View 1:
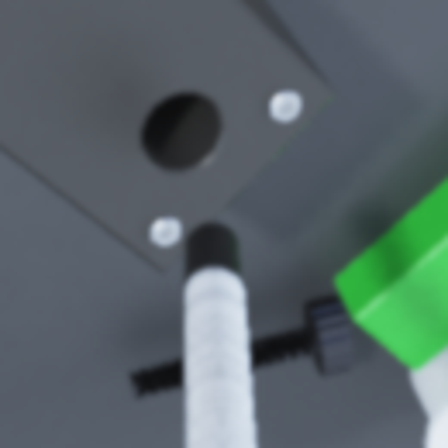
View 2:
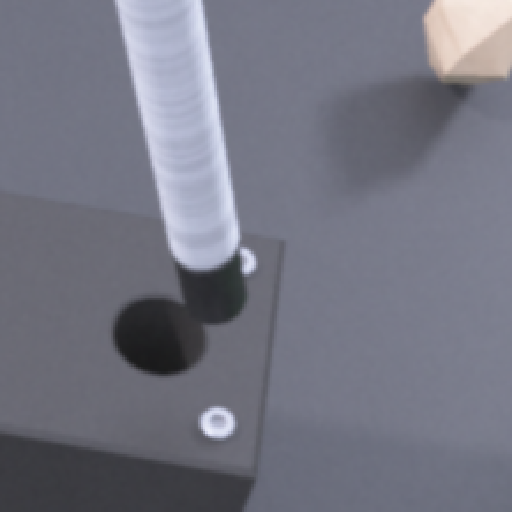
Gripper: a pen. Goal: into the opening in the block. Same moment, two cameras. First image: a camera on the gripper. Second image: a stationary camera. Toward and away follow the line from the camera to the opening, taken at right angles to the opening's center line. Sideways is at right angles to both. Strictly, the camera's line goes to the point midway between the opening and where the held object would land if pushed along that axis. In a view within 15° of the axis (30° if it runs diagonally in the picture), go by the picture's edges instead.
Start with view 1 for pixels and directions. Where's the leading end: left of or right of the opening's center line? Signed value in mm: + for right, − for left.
-3.7
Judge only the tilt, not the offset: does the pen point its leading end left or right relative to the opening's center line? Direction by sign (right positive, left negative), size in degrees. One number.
11
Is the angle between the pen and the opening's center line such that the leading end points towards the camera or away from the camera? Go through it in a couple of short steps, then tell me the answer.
Leading end at (211, 243)
30 mm back along its center line: (217, 363)
If it were straight, that would be at (285, 376)
The difference has a component of 39.7 px towards the camera
At about 6.65 px/mm, that's 39.7 / 6.65 = 6.0 mm
Its rear end leans asin(6.0 / 30) = 12° that way, so its leading end points away from the camera
Answer: Away
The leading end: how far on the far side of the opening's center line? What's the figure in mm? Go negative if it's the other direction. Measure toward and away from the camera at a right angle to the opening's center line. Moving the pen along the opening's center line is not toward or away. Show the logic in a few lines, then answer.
View 1: leading end at (211, 243), opening at (182, 134)
View 2: leading end at (216, 301), opening at (160, 334)
Let g be the gap along the axis, d the offset away from view 1's camera, and s the offset to the right in view 1
s ≈ -3.7 mm
In view 1 it looks 13.5 mm out along the axis: 0.53 g + 0.85 d + 0.01 s = 13.5
In view 2 it looks 5.2 mm out along the axis: 0.56 g - 0.16 d + 0.82 s = 5.2
Solving: g = 16.3 mm, d = 5.7 mm
Answer: 5.7
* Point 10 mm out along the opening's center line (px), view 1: (203, 170)
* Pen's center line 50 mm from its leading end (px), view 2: (166, 43)
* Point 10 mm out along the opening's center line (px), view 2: (173, 287)
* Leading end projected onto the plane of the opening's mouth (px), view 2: (191, 377)
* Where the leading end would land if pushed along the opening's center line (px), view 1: (177, 181)
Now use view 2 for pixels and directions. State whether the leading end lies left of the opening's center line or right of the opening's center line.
Right
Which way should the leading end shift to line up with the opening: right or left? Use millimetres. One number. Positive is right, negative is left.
-5.0
